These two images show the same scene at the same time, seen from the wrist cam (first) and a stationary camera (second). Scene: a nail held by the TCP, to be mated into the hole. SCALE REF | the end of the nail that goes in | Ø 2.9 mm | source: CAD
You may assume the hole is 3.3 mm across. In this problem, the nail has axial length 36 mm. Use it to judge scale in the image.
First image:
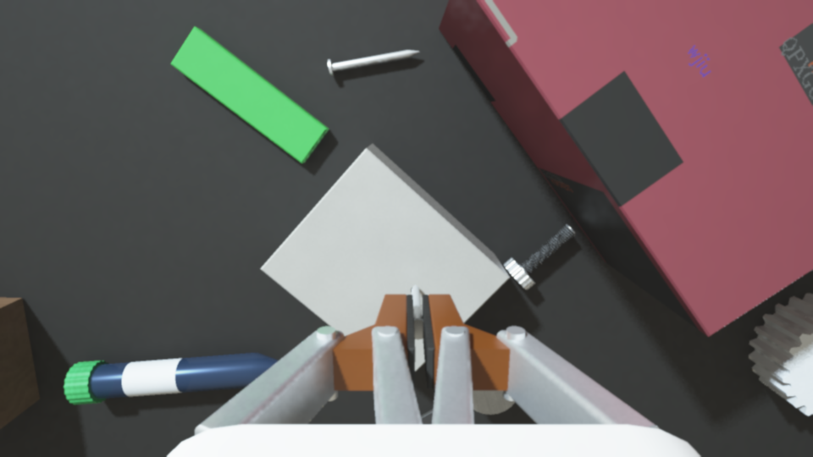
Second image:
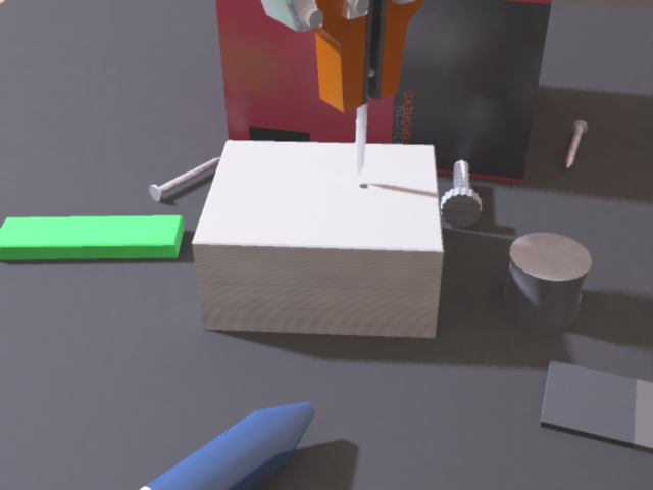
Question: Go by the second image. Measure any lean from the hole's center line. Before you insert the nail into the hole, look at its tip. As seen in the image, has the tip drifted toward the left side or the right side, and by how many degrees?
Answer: The left side, 2 degrees
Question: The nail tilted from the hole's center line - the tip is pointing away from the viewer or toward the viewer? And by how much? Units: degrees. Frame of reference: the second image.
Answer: 2 degrees away
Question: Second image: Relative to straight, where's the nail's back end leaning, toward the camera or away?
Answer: It's leaning toward the camera.
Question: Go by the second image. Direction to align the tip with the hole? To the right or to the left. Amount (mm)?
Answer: 1.8 mm right
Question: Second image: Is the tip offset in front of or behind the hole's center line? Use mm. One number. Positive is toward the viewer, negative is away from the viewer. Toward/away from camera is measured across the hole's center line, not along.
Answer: -2.2
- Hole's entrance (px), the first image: (415, 290)
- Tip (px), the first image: (415, 285)
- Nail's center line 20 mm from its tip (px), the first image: (416, 307)
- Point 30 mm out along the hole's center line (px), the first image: (416, 323)
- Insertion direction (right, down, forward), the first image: [0.00, -0.22, 0.97]
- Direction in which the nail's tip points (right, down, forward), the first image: [0.00, -0.26, 0.97]
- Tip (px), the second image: (359, 175)
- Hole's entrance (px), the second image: (364, 185)
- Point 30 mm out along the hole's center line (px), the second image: (366, 97)
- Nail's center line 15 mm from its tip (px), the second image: (361, 132)
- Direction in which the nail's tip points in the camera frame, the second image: [-0.02, 0.79, 0.61]
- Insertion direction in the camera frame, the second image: [0.01, 0.81, 0.59]
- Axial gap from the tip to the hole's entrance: 2.5 mm
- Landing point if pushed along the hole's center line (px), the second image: (358, 181)
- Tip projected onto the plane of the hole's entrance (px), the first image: (415, 283)
